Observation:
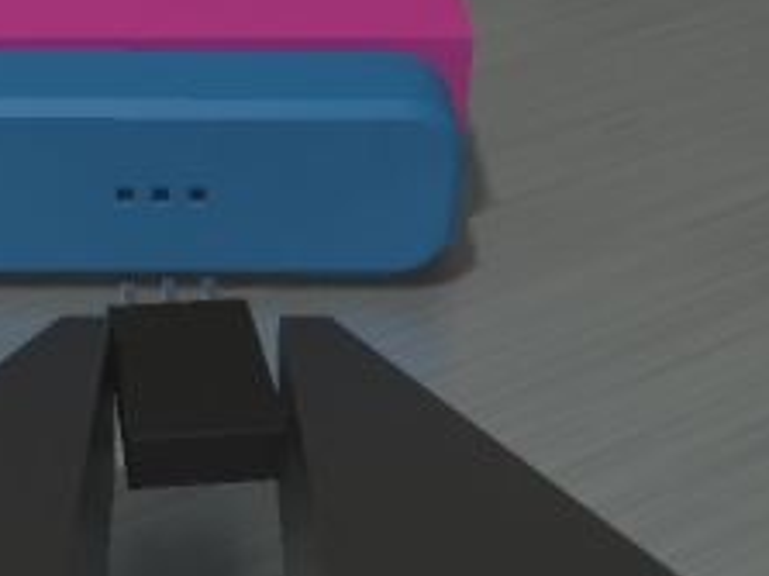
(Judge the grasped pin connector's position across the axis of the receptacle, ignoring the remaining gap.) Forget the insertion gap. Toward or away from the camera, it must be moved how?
Away from the camera
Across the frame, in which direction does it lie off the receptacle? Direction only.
right
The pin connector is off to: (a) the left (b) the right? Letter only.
b
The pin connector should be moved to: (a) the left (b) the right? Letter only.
a
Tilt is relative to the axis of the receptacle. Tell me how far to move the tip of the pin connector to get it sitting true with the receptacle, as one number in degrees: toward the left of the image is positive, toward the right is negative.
-6°
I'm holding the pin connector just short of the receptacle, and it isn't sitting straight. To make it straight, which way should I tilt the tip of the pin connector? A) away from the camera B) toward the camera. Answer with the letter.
B
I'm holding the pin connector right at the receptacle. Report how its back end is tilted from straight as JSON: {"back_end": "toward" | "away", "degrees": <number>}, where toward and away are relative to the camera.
{"back_end": "toward", "degrees": 9}
